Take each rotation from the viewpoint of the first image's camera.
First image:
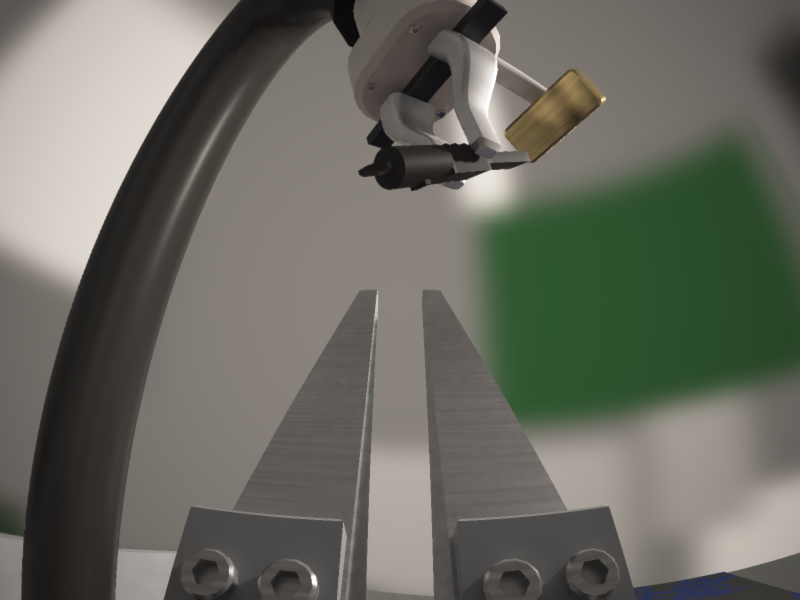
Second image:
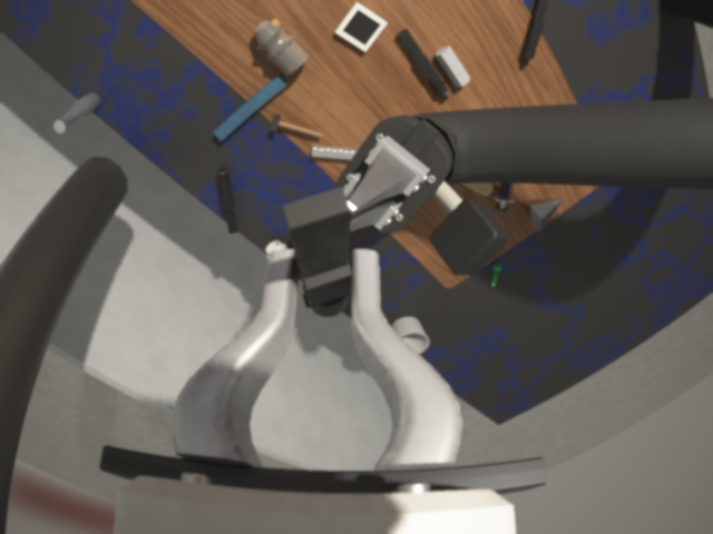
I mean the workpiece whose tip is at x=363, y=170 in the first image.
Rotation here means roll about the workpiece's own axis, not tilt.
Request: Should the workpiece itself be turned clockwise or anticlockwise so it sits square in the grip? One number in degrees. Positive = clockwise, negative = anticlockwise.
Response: -20
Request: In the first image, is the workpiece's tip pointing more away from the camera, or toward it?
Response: toward
